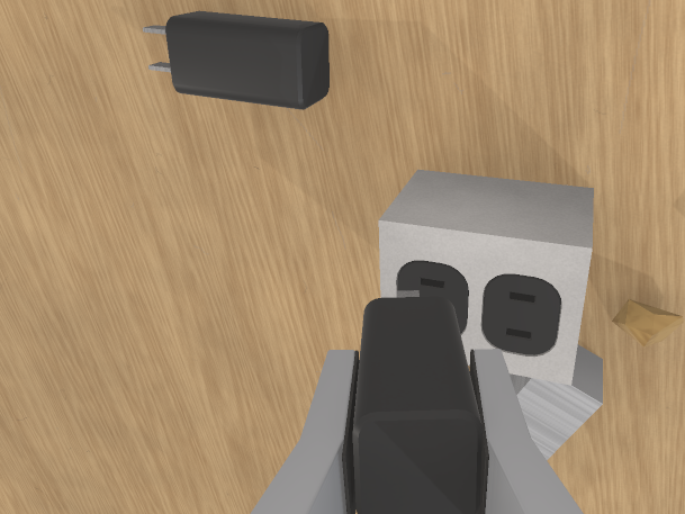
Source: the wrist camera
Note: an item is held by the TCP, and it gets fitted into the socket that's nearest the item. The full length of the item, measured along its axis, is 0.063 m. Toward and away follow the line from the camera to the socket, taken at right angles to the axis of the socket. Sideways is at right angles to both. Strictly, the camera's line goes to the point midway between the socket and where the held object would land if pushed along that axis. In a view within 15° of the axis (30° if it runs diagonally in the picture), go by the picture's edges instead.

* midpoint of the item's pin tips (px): (407, 313)
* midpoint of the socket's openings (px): (431, 301)
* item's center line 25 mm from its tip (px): (411, 361)
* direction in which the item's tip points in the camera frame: [-0.03, -0.29, 0.96]
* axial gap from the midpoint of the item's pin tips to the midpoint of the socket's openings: 12.7 mm
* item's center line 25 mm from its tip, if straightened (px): (378, 370)
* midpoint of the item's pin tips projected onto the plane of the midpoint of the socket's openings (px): (419, 289)
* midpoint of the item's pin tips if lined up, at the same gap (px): (420, 326)
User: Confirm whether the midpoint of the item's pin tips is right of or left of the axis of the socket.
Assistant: left
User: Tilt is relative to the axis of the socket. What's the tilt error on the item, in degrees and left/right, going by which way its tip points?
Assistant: 13.9° left
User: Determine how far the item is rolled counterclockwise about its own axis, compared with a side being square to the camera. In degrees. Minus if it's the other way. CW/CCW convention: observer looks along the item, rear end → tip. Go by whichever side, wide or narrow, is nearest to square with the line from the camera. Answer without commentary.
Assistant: -2.7
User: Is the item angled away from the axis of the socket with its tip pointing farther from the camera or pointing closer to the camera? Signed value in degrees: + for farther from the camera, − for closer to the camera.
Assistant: 14.7
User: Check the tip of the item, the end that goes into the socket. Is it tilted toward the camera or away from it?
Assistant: Away from it
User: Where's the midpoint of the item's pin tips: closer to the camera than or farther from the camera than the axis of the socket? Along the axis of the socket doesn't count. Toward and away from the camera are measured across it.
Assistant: closer
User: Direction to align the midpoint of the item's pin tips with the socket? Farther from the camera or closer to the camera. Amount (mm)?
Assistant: 2.2 mm farther
